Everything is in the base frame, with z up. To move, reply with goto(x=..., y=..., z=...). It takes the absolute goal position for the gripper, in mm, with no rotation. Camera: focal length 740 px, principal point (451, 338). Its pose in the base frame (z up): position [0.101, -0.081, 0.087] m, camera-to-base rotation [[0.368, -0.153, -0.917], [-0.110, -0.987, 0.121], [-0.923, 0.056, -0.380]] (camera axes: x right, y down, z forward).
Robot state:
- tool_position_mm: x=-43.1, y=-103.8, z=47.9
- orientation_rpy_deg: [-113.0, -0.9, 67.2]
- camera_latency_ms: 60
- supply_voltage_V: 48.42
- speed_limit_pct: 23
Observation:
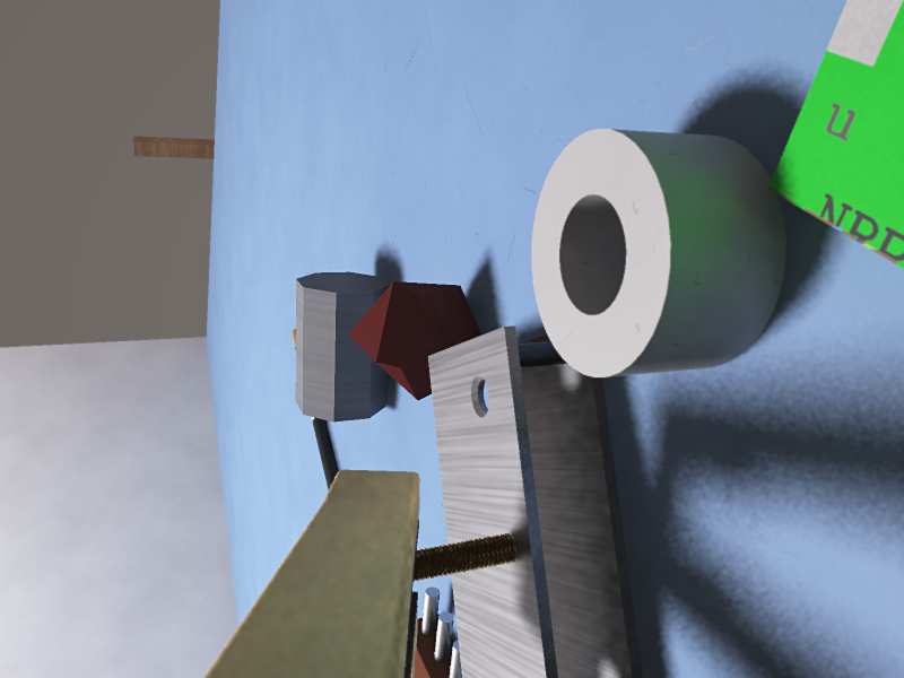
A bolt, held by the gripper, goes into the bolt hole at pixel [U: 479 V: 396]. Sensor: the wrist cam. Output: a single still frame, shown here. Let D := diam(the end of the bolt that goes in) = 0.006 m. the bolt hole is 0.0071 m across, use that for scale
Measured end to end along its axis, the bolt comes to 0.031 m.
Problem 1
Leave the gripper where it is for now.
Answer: goto(x=-43.1, y=-103.8, z=47.9)
